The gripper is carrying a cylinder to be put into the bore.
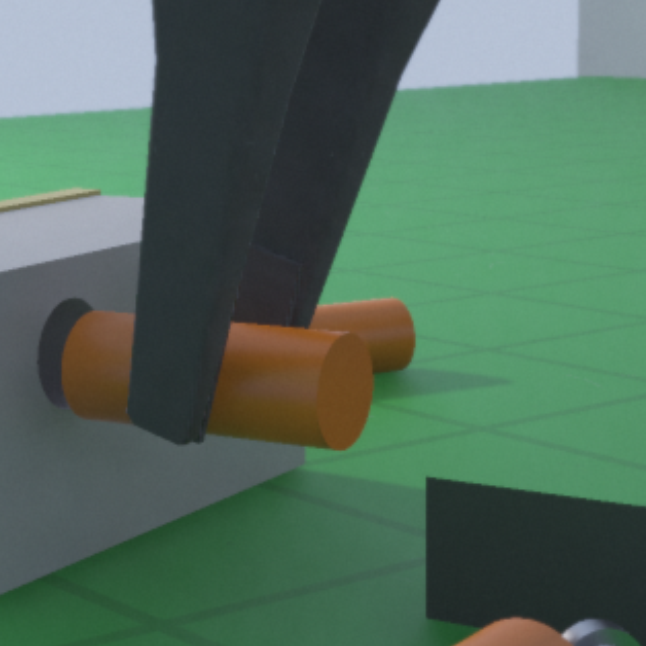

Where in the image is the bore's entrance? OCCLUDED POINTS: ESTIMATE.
[71, 353]

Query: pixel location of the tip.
[93, 365]

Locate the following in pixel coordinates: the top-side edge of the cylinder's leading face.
[99, 310]

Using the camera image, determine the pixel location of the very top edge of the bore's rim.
[76, 297]

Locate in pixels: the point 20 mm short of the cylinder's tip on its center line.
[223, 379]

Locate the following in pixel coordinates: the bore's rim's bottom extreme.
[65, 409]

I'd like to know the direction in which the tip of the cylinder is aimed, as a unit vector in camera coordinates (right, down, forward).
[-0.83, -0.08, 0.55]

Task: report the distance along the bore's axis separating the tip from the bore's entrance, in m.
0.0033

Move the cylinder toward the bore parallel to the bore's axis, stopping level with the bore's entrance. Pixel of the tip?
[73, 363]

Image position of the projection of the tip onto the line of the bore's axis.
[91, 355]

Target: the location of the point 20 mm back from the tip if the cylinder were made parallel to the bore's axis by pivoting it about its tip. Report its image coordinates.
[223, 379]

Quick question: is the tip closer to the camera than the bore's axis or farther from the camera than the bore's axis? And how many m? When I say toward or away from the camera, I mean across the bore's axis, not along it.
0.0007 m farther
